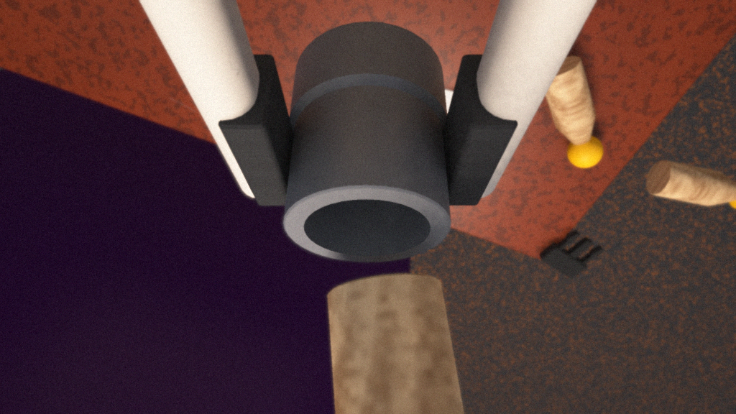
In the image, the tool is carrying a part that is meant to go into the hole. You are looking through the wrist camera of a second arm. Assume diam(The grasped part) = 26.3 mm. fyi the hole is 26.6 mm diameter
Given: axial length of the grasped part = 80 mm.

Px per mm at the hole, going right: 4.7
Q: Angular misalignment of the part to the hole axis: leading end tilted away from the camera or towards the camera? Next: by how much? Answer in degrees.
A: 5 degrees towards
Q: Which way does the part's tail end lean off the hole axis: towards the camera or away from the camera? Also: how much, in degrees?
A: 5 degrees away
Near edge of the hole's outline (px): (365, 199)
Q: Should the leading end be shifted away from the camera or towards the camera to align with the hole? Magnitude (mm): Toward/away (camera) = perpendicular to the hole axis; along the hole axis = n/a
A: 14.7 mm towards
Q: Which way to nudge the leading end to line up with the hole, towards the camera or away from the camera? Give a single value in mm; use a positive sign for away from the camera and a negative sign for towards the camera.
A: -14.7
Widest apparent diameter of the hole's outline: 126 px
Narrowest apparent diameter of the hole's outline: 56 px
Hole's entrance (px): (367, 231)
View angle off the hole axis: 64 degrees
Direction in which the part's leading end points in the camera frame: [-0.10, -0.91, 0.41]
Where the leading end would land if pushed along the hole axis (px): (383, 258)
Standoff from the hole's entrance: 7.6 mm
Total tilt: 9 degrees
